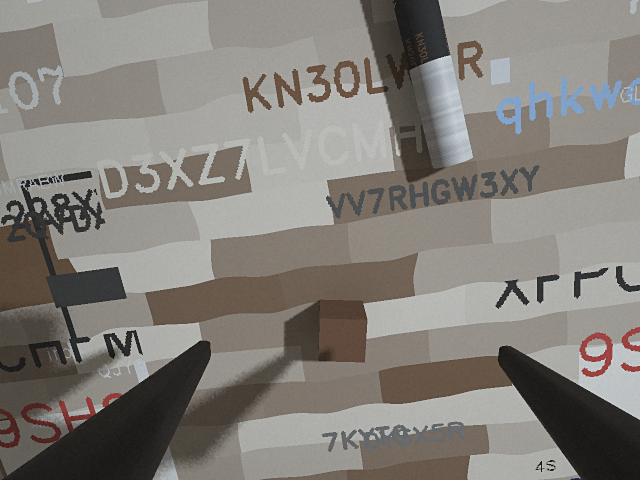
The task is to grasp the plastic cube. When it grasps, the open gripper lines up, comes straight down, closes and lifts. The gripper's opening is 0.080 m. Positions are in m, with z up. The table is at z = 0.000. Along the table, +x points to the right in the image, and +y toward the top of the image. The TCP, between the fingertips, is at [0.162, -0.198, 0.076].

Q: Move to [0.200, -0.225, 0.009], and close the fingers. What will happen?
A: A finger hits the plastic cube on the way in.

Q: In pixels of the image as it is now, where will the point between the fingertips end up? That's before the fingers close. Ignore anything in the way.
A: [423, 329]

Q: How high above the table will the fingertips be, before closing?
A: 0.009 m

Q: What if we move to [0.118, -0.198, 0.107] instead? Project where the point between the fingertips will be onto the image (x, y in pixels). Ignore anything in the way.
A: [147, 429]

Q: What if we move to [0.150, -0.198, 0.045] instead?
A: [312, 306]

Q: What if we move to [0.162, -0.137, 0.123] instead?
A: [396, 104]

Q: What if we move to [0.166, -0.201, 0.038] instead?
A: [354, 307]
